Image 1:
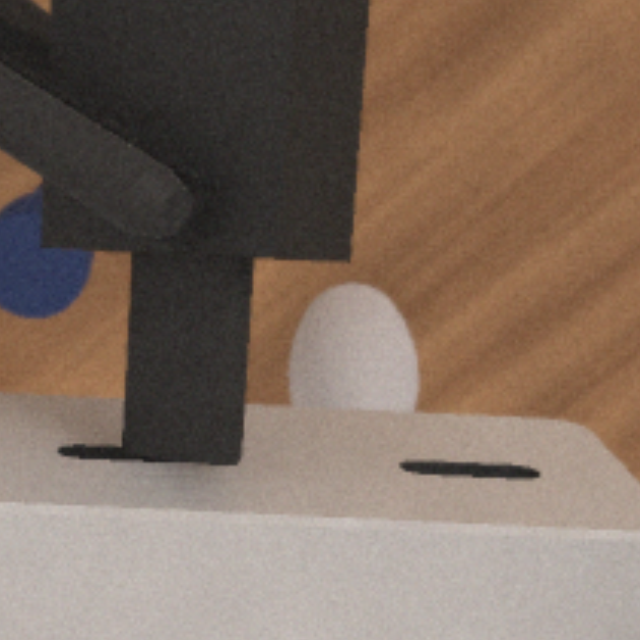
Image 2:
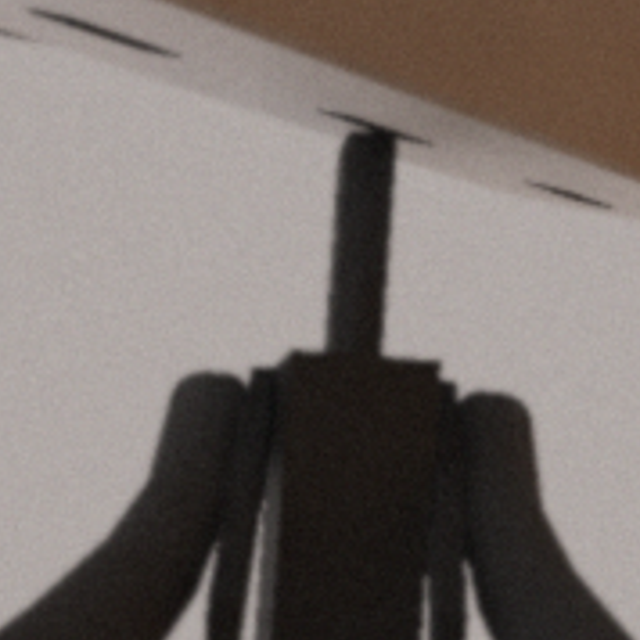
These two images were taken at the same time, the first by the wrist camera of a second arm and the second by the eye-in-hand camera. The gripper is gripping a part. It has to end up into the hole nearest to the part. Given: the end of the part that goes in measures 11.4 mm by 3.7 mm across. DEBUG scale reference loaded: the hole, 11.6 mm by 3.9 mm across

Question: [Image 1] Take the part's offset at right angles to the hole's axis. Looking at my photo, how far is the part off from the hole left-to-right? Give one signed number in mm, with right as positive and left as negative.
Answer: +4.4 mm
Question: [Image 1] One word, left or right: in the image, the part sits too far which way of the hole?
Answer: right
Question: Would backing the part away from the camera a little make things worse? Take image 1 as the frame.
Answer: No
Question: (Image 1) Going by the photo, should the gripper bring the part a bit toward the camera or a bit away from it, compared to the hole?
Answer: A bit away from the camera, 3.4 mm.
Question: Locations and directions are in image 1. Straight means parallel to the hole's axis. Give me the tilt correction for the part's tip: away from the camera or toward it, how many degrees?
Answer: Away from the camera, 11°
